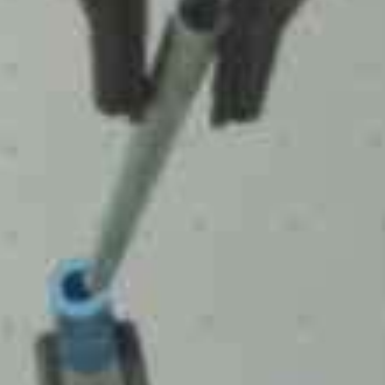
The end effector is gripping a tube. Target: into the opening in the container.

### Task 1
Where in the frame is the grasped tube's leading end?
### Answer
[98, 279]
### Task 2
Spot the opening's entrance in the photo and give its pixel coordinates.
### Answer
[78, 286]
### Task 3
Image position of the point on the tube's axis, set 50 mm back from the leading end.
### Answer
[128, 201]
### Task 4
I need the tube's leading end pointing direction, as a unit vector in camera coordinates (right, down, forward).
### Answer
[-0.15, 0.26, 0.95]
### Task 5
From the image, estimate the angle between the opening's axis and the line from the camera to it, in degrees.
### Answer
20°
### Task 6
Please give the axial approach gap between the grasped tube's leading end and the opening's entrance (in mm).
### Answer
10 mm
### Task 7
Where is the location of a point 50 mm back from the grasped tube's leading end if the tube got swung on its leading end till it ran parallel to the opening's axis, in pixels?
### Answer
[87, 169]
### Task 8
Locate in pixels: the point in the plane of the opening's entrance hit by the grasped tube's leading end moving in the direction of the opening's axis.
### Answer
[99, 295]
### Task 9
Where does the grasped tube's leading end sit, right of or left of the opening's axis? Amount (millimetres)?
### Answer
Right, 4 mm
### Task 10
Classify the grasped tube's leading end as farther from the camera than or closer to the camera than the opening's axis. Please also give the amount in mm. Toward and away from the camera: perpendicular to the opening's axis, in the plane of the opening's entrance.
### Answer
Closer, 3 mm
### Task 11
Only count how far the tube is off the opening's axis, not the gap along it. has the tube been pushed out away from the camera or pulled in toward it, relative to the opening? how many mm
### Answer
pulled in toward the camera, 3 mm
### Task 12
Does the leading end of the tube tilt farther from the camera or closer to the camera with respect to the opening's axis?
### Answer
Farther
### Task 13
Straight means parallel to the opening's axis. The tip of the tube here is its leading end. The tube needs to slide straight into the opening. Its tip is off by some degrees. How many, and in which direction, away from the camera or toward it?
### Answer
7 degrees, away from the camera.
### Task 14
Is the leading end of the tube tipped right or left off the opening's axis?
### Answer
Left
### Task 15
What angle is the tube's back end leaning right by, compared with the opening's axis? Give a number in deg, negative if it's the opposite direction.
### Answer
6
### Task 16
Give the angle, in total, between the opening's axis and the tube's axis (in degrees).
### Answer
9°
